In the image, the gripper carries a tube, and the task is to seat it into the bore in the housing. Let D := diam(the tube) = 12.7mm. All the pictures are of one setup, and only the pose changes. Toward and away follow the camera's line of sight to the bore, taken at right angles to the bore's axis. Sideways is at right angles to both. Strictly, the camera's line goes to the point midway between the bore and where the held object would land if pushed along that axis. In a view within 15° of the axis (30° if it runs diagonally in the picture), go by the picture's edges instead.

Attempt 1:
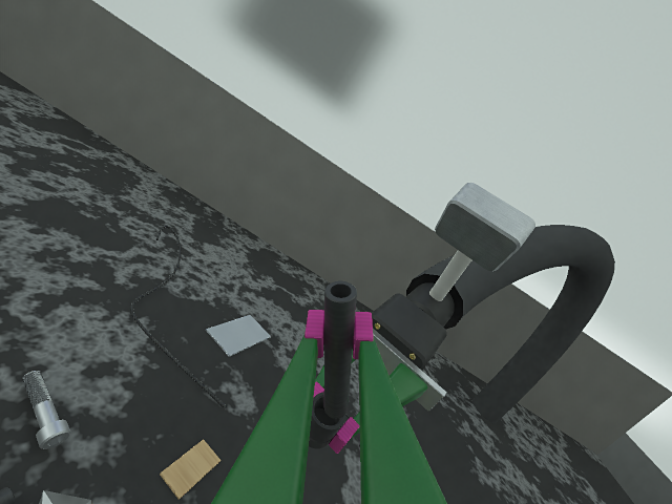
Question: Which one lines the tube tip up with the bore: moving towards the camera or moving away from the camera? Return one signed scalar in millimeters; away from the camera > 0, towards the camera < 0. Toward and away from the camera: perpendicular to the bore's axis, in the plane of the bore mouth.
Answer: +4.1
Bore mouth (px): (328, 410)

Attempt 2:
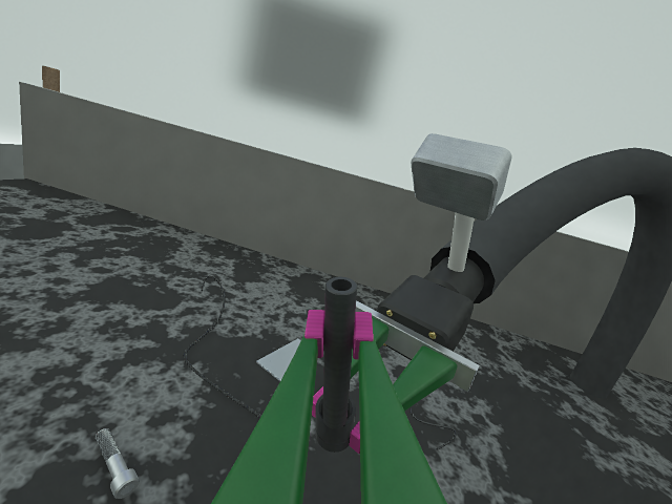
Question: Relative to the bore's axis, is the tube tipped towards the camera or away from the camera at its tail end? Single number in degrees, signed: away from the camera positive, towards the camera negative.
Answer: +3
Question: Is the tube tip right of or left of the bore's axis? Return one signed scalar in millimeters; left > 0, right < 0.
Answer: +0.1
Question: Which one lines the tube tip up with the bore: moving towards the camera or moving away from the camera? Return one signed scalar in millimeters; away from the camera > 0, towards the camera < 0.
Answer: +5.9
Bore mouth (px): (335, 408)
